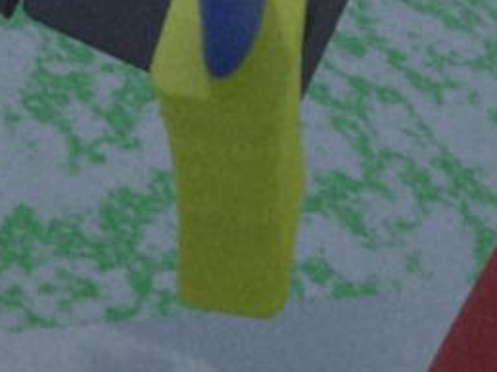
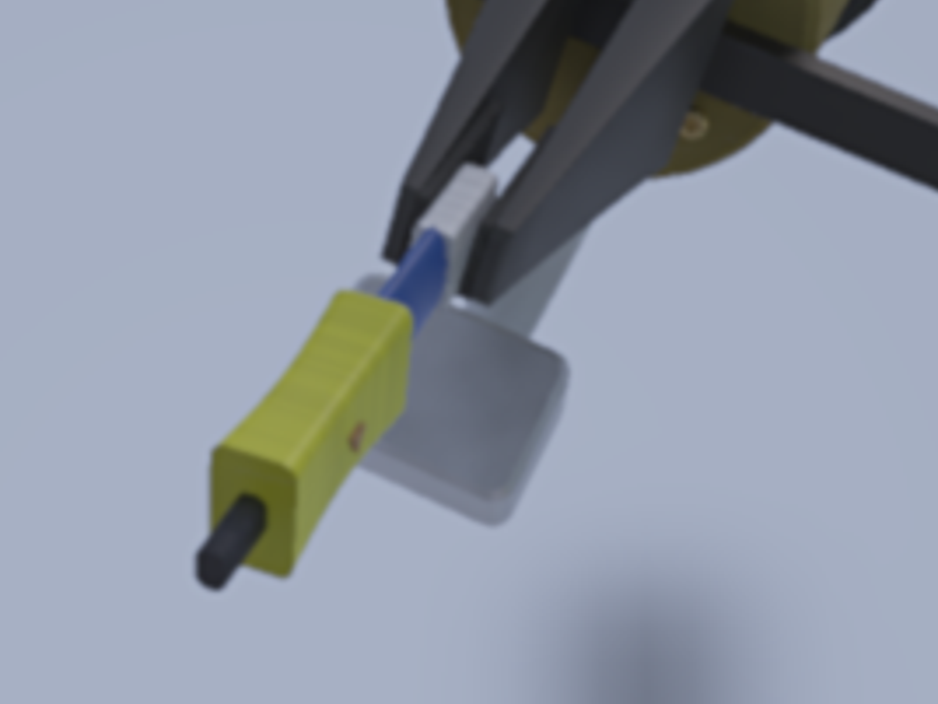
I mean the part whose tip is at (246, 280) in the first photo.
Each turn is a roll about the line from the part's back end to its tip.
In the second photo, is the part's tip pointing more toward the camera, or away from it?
toward
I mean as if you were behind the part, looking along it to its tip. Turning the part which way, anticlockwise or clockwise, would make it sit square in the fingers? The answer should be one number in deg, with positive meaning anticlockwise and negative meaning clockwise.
10
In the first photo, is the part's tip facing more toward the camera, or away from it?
away
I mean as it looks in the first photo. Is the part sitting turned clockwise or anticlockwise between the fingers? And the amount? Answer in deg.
clockwise, 10°
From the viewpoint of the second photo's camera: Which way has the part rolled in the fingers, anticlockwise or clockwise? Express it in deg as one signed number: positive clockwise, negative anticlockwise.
-10
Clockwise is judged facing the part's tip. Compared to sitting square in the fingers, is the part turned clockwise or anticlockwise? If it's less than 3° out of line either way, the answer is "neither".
anticlockwise
